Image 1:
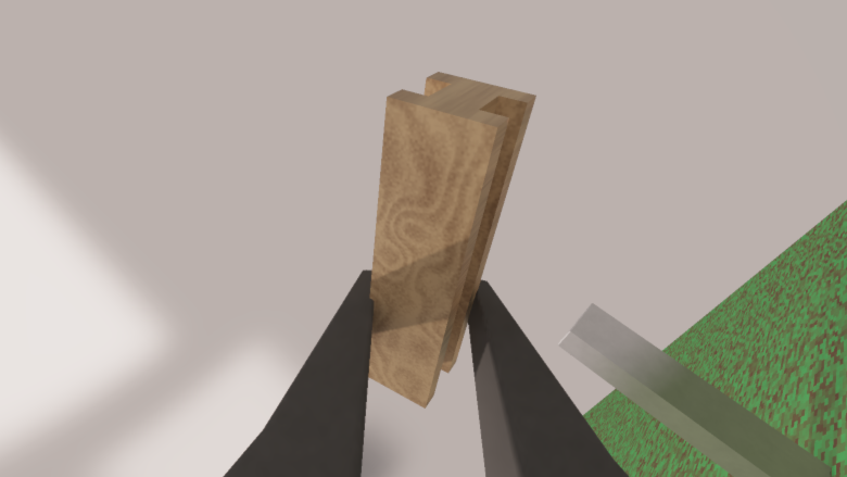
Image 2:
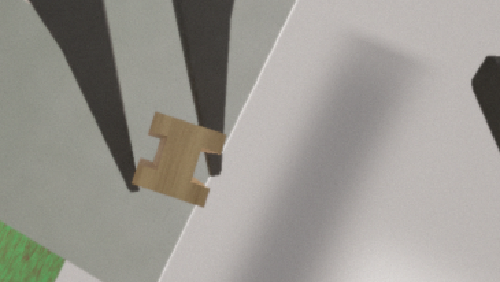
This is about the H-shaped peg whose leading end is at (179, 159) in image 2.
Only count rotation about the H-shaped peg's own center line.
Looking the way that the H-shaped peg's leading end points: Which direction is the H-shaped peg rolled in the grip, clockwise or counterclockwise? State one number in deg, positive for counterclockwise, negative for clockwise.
29

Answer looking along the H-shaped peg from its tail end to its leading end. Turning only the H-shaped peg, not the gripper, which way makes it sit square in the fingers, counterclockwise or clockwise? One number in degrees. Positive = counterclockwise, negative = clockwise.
-29

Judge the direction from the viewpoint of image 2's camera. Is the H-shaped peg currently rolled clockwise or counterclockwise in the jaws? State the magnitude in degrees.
clockwise, 29°

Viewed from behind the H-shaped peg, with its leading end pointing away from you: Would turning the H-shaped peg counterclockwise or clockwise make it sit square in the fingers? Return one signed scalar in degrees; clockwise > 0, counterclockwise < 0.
29
